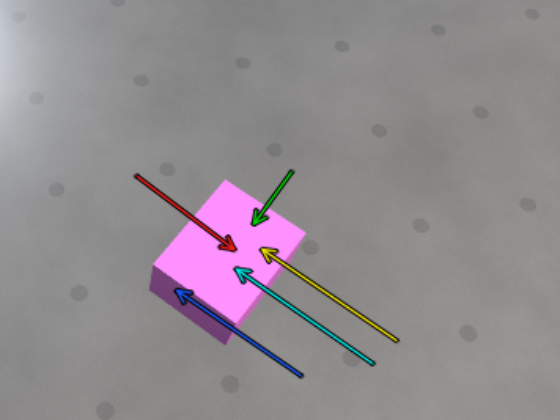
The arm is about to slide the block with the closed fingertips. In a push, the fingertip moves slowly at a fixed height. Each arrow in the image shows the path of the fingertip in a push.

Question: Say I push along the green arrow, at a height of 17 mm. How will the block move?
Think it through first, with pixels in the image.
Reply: The push goes from (291, 171) to (253, 223).
In the image, it goes mostly down.
The center of mass is at (225, 262). Projected to the push's height, it's at (227, 257).
The push's line passes through the center of mass.
Pushing down, through the center of mass, slides it with almost no turn.
Answer: It slides along with almost no turn.
